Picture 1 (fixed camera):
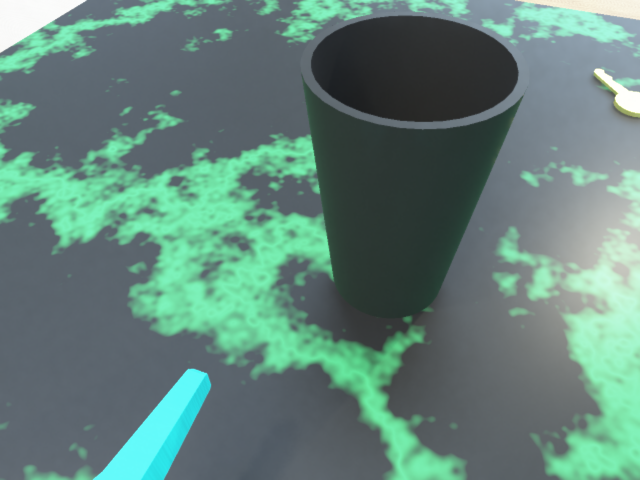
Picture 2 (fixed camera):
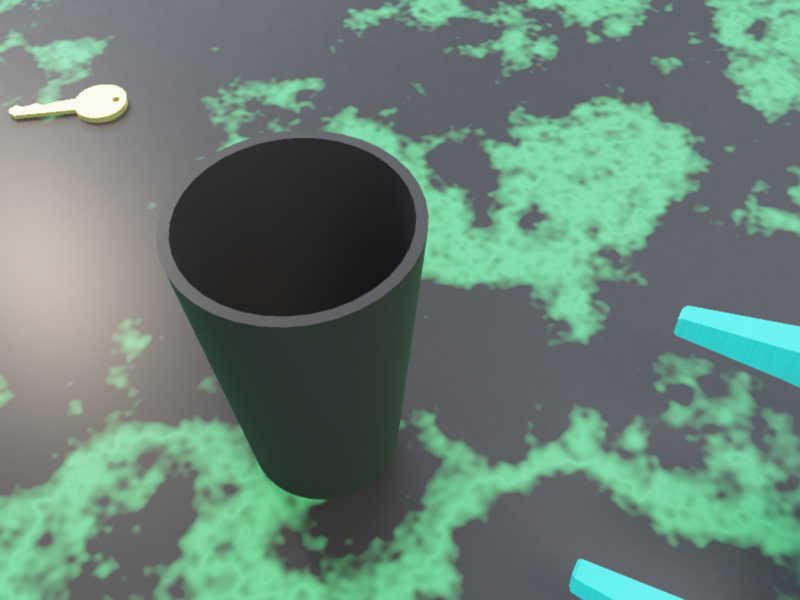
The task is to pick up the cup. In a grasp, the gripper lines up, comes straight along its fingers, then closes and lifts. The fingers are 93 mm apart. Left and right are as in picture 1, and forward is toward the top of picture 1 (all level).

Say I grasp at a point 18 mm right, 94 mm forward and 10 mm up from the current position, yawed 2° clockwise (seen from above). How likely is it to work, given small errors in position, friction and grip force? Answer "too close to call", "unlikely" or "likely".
likely
